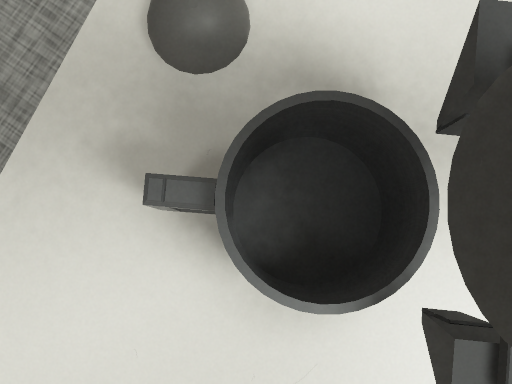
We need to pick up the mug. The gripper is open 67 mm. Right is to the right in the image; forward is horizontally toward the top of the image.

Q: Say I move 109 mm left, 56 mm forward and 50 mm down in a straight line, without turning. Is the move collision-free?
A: No.
